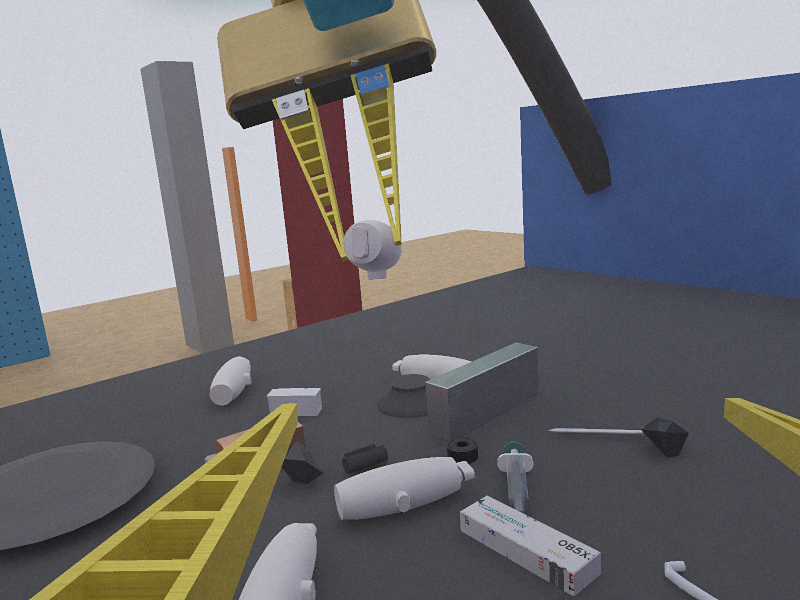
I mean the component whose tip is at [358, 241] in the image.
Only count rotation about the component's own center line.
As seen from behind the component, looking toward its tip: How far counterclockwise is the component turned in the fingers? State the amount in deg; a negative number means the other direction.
13
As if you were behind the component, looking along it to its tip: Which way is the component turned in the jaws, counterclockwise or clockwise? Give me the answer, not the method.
Counterclockwise
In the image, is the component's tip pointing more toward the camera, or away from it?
Toward
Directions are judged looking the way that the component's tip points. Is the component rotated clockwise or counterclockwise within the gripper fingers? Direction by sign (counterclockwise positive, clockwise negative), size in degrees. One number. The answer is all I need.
13
